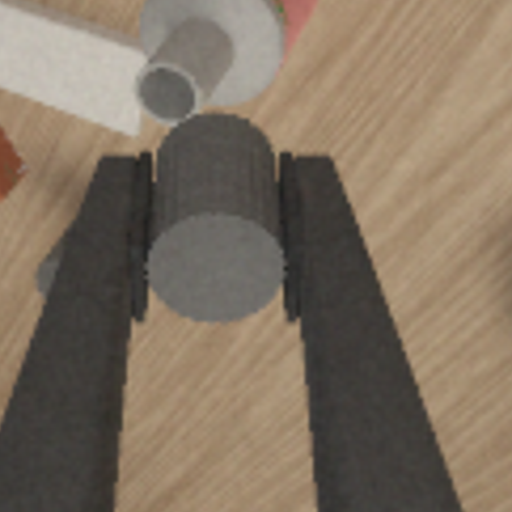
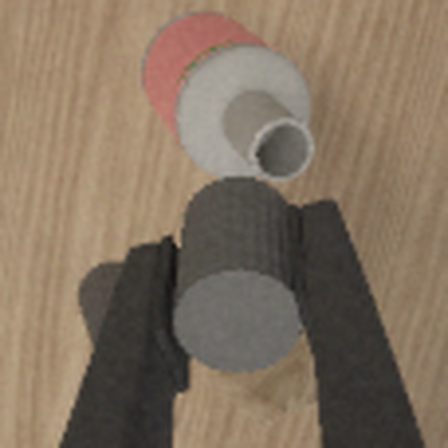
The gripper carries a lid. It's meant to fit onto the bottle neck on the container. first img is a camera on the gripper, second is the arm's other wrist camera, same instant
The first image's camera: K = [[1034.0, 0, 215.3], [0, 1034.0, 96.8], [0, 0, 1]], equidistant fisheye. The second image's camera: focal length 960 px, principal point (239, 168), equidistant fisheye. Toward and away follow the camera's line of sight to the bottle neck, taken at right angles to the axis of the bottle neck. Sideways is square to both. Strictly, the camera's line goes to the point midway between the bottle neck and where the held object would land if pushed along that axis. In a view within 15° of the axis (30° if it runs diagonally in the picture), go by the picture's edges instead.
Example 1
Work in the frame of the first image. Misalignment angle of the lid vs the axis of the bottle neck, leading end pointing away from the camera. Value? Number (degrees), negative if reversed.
11
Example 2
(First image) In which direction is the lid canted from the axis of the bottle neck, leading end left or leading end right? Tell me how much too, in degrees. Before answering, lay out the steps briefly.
Leading end at (215, 164)
20 mm back along its center line: (215, 241)
If it were straight, that would be at (170, 239)
The difference has a component of 38.1 px right
At about 7.27 px/mm, that's 38.1 / 7.27 = 5.2 mm
Its back end leans asin(5.2 / 20) = 15° that way, so its leading end points left
=> 15° left
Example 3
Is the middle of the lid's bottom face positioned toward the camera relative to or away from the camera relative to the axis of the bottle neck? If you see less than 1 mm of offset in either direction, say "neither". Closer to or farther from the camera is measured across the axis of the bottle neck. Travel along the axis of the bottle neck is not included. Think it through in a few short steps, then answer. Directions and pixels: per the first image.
The first image: leading end at (215, 164), bottle neck at (167, 95)
The second image: leading end at (238, 225), bottle neck at (282, 151)
Let g be the gap along the axis, d the offset away from the first image's camera, and s the offset to the right in the first image
s ≈ 12.8 mm
In the first image it looks 3.9 mm out along the axis: 0.59 g + 0.81 d - 0.05 s = 3.9
In the second image it looks 3.4 mm out along the axis: 0.47 g - 0.5 d - 0.73 s = 3.4
Solving: g = 18.6 mm, d = -8.0 mm
=> toward
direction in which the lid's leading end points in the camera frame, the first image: [0.00, -0.47, 0.88]
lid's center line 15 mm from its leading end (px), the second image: (238, 277)
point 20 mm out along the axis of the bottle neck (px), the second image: (323, 191)
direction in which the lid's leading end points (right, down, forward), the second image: [0.00, -0.47, 0.88]
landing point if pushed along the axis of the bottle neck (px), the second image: (208, 184)
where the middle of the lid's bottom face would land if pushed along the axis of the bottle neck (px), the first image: (250, 106)
